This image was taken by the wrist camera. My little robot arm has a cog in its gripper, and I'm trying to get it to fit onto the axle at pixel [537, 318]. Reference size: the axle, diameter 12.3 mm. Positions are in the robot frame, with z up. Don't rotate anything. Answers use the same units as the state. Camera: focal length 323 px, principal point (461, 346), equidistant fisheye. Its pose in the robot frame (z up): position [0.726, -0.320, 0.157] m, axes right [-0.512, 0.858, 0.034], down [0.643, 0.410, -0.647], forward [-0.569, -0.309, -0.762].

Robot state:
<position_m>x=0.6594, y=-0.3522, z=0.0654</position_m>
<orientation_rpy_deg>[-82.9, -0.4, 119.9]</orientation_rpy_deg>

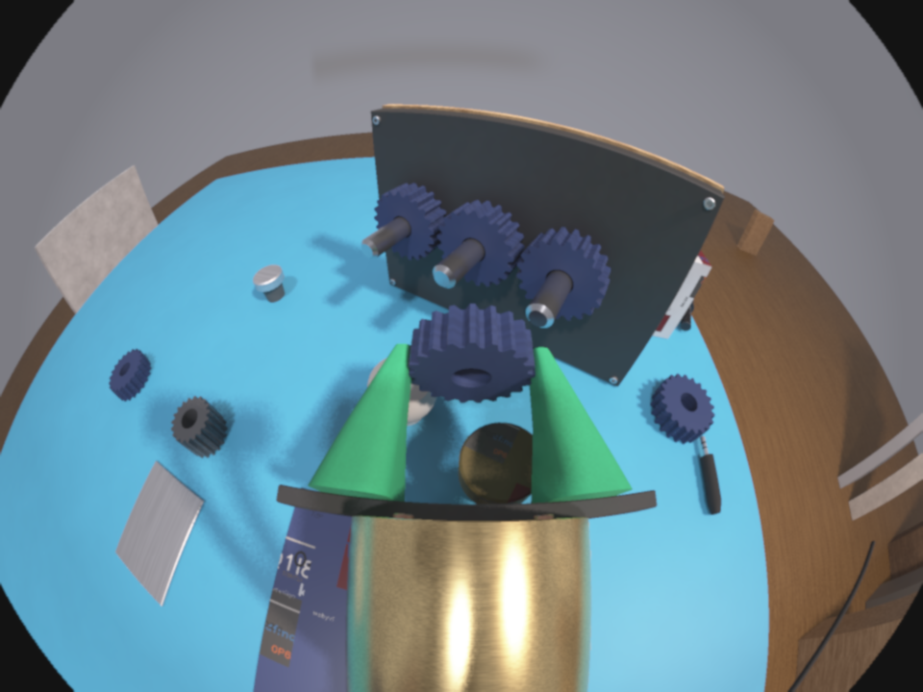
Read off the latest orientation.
[-82.9, -0.4, 119.9]
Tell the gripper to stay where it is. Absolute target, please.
x=0.6594, y=-0.3522, z=0.0654
